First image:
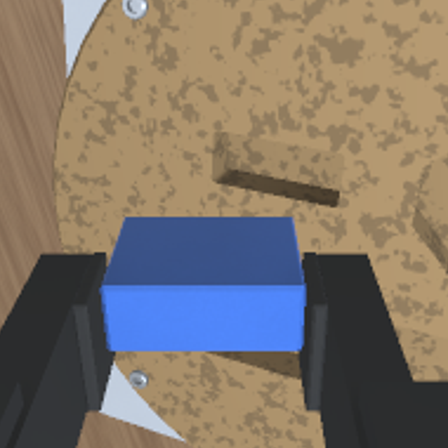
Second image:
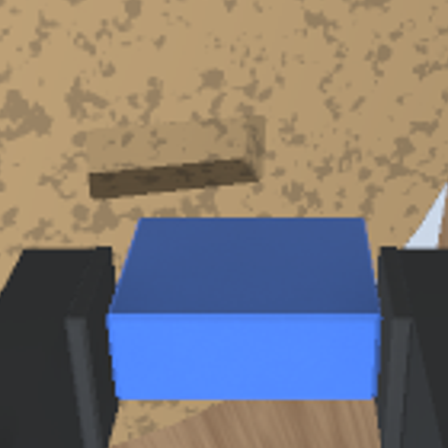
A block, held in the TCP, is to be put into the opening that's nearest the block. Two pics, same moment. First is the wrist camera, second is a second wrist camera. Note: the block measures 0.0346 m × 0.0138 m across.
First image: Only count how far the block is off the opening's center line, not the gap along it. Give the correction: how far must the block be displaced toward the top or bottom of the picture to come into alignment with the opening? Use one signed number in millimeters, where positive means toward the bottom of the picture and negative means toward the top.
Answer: -2.4 mm
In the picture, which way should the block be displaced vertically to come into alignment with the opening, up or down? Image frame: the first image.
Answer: Up
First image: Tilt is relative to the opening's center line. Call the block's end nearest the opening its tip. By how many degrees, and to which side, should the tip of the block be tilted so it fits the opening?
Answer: 21° to the right
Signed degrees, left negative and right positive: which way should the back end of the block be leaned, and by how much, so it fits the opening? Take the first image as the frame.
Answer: -21°
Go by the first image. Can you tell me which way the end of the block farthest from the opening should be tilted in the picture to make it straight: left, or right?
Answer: Left
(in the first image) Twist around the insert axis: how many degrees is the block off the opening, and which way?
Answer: 3°, counterclockwise
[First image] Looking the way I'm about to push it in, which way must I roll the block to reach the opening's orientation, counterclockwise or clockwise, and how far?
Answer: Clockwise, 3°.
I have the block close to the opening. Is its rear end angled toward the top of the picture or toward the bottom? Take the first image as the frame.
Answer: Bottom
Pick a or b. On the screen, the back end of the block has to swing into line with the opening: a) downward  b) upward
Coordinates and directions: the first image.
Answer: b
